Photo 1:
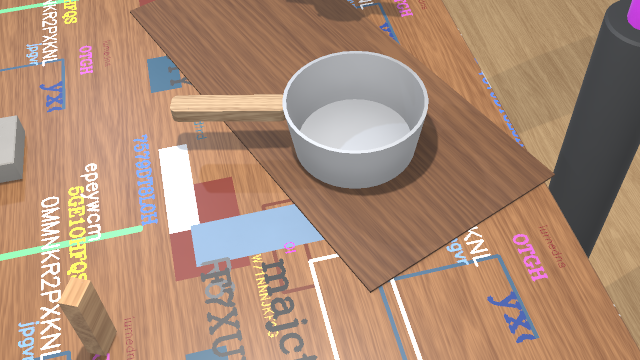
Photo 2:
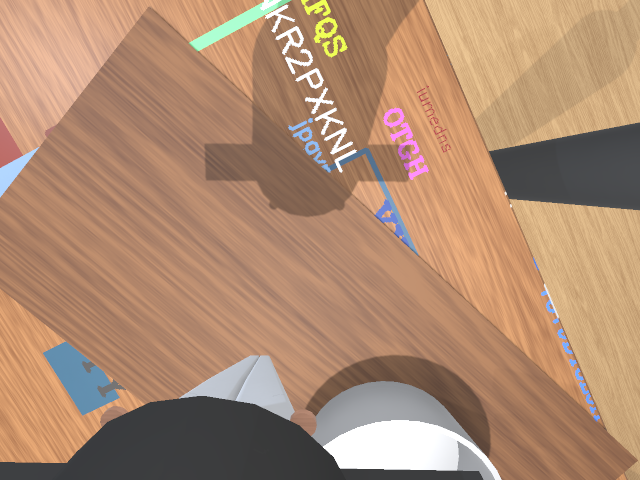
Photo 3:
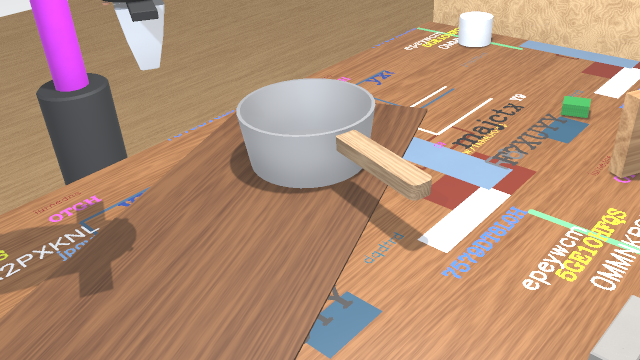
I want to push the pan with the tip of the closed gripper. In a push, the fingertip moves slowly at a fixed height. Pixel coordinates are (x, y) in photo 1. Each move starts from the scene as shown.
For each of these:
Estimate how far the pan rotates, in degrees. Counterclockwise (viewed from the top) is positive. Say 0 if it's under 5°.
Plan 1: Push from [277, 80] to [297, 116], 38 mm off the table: 21
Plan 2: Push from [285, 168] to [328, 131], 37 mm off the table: 0
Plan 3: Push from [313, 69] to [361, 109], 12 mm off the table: -28
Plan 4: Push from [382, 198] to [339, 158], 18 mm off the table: -22
